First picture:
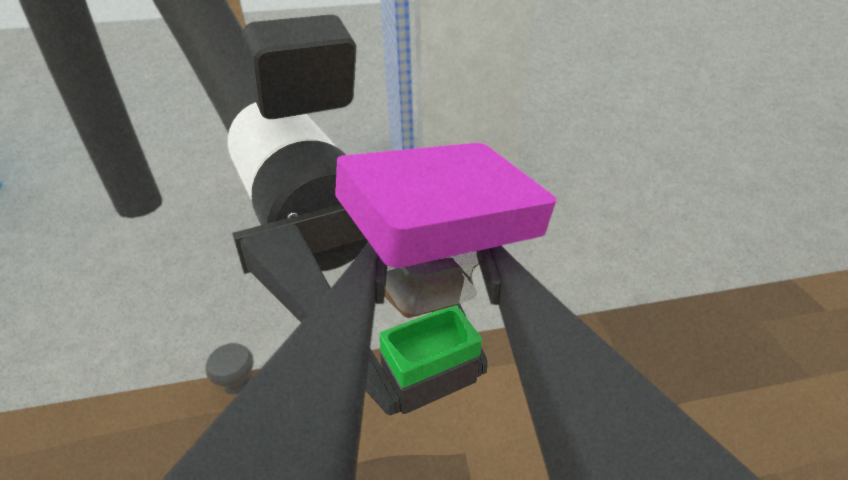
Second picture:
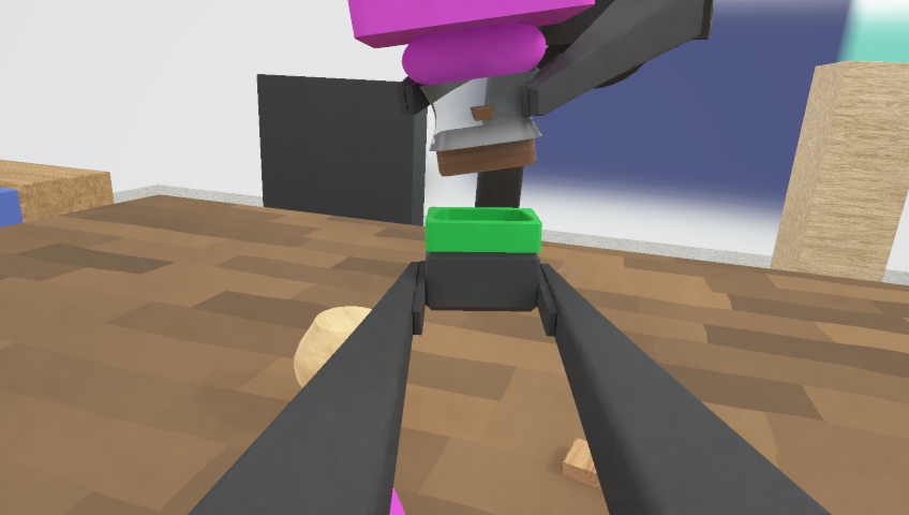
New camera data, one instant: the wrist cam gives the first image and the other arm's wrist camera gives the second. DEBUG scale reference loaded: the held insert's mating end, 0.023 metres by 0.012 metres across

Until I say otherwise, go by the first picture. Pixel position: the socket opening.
[430, 335]
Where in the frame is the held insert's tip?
[424, 299]
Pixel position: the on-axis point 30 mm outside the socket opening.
[433, 265]
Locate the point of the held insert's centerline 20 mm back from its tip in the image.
[433, 247]
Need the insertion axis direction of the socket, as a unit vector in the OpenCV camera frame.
[-0.02, 0.78, 0.62]
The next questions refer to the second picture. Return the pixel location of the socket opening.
[482, 214]
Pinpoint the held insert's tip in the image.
[486, 167]
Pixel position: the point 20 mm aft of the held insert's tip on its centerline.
[476, 82]
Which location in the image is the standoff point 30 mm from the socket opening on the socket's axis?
[485, 92]
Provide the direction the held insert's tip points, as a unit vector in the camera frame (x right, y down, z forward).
[0.13, 0.95, 0.30]
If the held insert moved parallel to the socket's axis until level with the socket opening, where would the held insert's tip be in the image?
[484, 217]
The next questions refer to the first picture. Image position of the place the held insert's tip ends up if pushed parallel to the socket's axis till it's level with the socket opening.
[423, 327]
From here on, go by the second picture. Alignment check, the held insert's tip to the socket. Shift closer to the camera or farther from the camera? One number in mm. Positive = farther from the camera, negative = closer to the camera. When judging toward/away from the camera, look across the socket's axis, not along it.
4
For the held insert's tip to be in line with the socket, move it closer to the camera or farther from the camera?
farther
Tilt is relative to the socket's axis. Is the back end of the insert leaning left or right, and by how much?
Left, 8°
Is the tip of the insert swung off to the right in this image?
Yes.
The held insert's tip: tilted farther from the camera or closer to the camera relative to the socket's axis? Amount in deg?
1° farther
